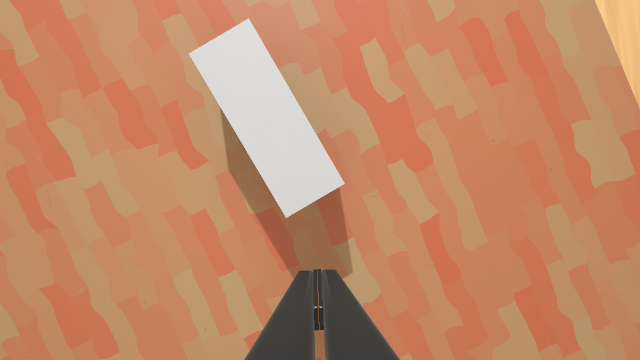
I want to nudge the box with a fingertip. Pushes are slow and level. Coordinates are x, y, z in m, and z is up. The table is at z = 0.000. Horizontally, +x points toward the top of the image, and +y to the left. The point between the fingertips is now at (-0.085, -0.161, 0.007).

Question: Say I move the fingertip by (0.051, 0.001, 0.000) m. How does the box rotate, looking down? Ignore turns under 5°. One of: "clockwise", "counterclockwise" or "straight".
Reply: counterclockwise

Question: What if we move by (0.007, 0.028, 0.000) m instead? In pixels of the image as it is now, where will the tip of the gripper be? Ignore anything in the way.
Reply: (254, 263)
